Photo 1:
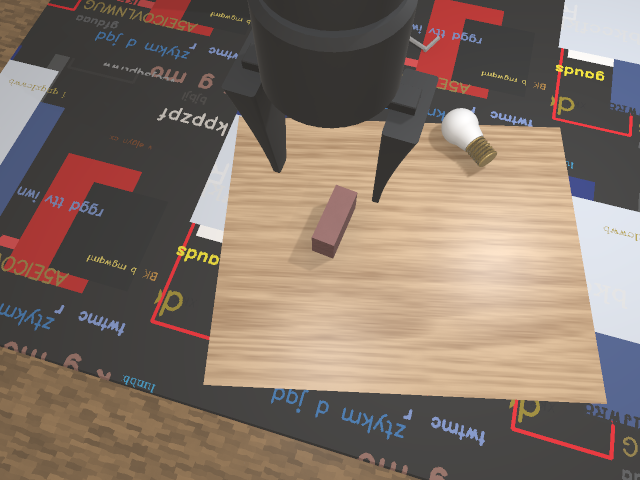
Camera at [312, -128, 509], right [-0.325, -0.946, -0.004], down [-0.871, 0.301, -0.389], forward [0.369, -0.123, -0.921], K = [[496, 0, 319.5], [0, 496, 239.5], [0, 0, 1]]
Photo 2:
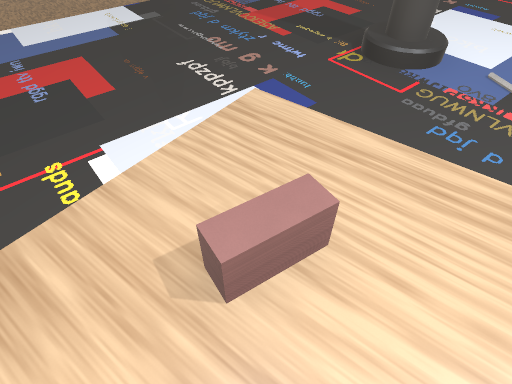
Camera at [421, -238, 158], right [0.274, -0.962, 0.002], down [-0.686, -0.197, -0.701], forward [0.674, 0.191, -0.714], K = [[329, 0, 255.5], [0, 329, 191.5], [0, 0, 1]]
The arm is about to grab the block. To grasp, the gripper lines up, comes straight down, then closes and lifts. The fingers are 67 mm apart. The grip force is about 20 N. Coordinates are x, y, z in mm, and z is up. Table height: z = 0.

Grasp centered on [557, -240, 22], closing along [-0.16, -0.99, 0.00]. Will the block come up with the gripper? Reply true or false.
false
